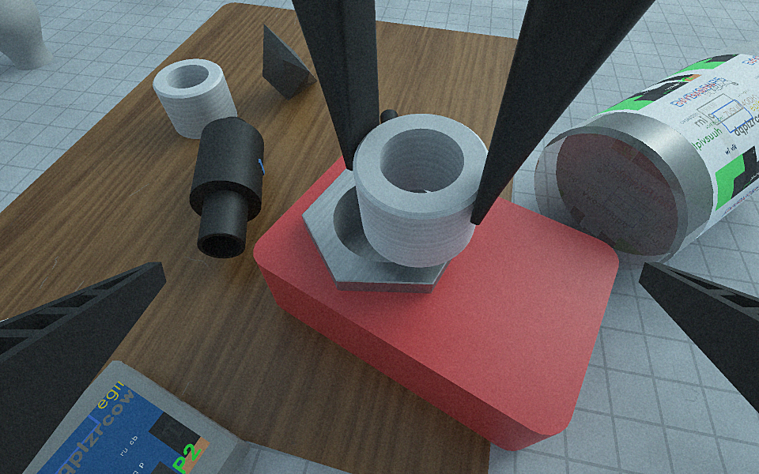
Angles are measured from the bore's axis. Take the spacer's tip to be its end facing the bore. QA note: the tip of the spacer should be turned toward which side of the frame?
Left
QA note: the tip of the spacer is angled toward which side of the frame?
Right
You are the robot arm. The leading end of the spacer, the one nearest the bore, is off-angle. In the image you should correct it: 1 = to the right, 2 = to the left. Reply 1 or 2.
2
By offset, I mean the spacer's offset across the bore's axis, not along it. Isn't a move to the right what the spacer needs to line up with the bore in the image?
No
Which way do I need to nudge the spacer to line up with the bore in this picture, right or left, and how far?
Left, 10.9 mm
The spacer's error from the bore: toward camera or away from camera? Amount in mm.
Toward camera, 5.7 mm.
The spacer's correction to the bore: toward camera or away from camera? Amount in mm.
Away from camera, 5.7 mm.
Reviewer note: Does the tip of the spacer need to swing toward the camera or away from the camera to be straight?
The tip needs to swing 5.1° toward the camera.
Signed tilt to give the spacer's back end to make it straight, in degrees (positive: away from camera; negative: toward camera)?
+5.1°
